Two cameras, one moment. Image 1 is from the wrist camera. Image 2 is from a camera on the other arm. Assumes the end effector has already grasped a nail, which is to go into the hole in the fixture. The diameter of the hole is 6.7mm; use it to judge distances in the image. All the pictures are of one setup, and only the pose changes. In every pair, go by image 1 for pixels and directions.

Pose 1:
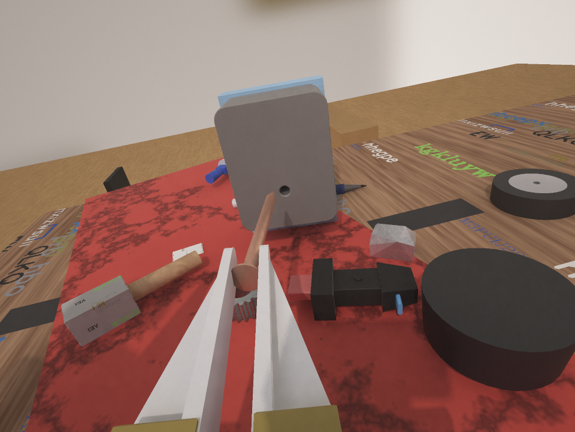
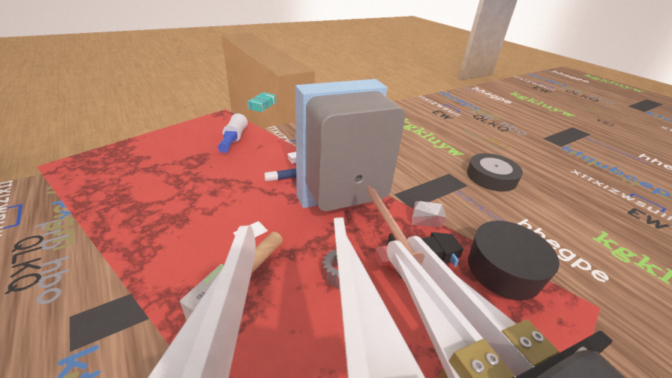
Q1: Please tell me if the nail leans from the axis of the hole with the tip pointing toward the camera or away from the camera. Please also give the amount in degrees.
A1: 0 degrees
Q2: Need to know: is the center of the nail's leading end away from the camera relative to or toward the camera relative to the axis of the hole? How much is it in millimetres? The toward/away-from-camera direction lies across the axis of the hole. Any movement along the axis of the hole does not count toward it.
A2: 9.4 mm toward
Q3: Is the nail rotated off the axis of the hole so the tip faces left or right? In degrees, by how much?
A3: 6 degrees right
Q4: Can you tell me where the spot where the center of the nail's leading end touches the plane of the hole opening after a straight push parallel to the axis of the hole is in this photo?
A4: (274, 177)
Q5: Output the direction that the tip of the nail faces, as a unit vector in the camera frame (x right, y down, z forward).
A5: [0.09, -0.49, 0.87]
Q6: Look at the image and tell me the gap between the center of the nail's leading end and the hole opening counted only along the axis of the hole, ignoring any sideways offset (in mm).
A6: 22.2

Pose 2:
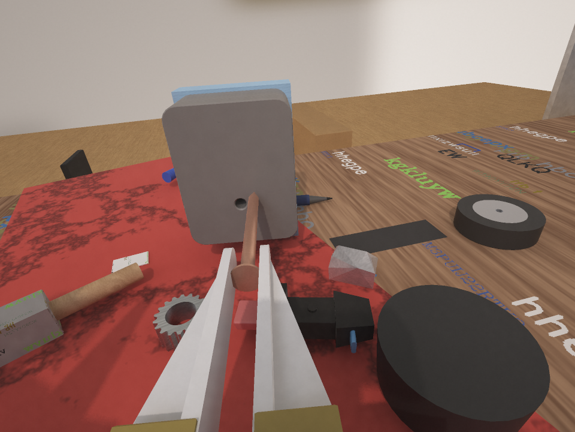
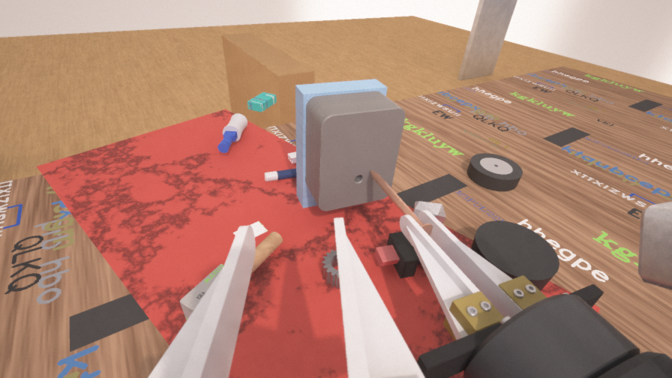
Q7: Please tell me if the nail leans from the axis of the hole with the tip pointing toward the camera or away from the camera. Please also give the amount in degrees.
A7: 1 degree away
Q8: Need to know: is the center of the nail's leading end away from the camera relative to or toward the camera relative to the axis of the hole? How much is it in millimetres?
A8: 9.4 mm toward
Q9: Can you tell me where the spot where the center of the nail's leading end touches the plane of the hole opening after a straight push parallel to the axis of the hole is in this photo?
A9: (254, 191)
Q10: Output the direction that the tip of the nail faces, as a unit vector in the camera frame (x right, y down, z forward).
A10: [-0.06, -0.48, 0.87]
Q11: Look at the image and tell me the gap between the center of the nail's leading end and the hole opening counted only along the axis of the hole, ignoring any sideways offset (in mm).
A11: 1.4

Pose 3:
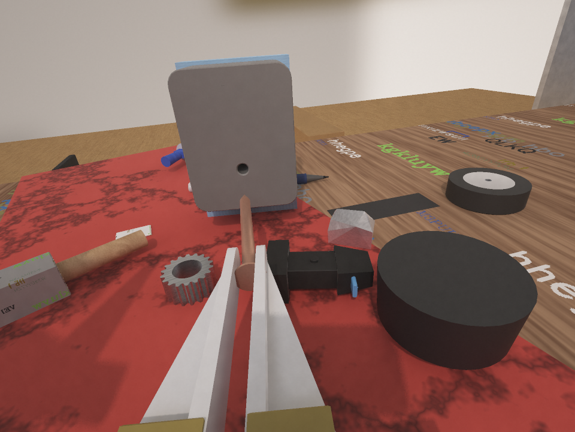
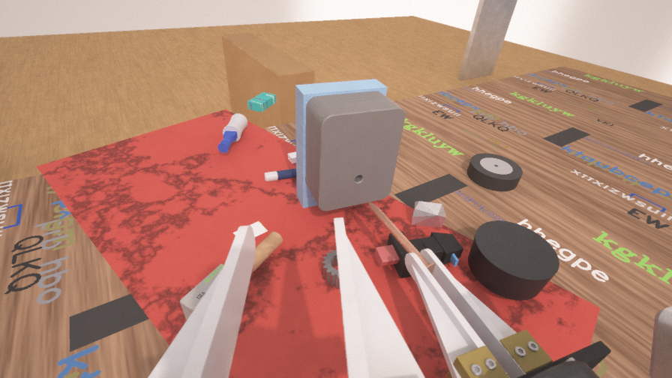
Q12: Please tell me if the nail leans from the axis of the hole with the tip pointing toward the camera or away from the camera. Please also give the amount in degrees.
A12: 2 degrees away
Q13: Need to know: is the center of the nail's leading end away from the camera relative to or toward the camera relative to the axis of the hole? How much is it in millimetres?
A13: 8.7 mm away
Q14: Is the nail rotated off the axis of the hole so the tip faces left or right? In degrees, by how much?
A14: 4 degrees left
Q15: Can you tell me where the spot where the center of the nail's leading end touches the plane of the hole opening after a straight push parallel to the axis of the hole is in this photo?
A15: (245, 182)
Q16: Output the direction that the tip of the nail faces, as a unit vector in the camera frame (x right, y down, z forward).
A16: [-0.15, -0.46, 0.88]
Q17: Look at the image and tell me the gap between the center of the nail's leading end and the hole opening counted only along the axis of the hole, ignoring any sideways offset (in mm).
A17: 18.7

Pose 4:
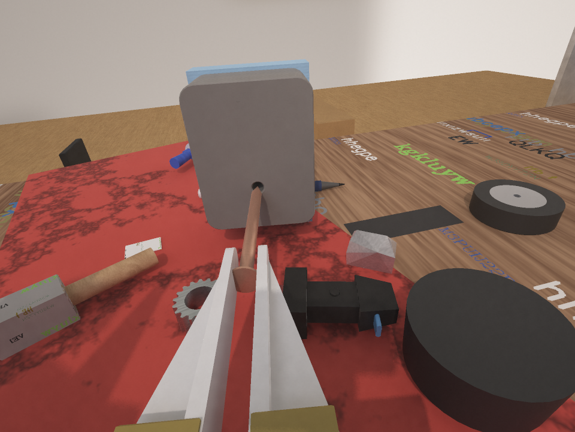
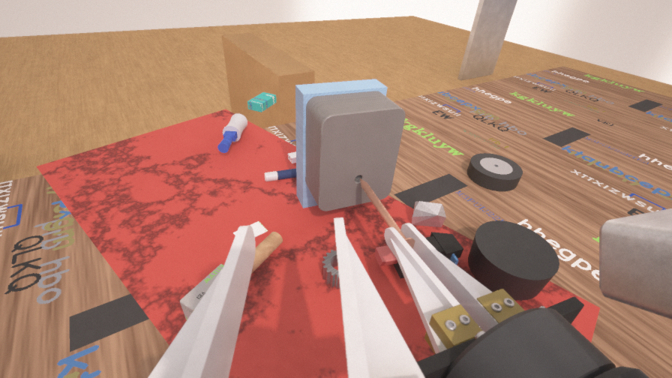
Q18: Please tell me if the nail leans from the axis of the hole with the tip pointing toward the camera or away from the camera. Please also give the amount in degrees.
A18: 1 degree toward
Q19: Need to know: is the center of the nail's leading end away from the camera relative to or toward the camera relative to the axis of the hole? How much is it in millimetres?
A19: 1.6 mm toward
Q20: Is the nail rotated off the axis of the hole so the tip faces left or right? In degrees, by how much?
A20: 2 degrees right
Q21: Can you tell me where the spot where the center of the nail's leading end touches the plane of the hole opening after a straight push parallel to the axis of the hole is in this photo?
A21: (257, 185)
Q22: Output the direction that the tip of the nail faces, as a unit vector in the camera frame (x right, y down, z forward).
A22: [-0.02, -0.54, 0.84]
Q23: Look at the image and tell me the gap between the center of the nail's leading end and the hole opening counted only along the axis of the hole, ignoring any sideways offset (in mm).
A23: 2.1
